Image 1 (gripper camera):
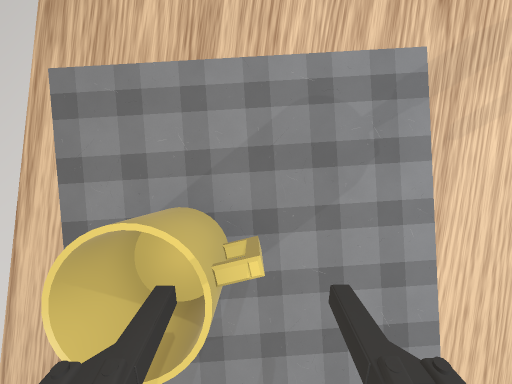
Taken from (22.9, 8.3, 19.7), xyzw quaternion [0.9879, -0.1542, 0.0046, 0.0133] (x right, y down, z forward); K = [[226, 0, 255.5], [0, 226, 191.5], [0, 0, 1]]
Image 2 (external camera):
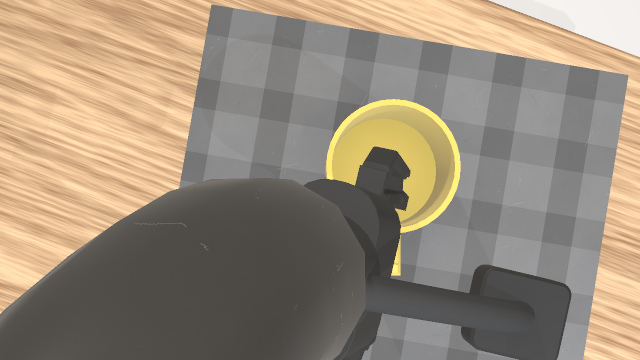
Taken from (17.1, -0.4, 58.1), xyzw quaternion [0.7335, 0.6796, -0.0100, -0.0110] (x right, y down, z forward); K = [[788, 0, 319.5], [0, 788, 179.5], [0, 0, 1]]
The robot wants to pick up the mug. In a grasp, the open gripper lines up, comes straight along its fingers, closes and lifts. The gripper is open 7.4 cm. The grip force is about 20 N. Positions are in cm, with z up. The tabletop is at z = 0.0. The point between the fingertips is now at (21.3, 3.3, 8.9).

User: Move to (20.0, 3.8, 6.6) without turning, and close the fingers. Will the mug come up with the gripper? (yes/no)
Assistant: yes
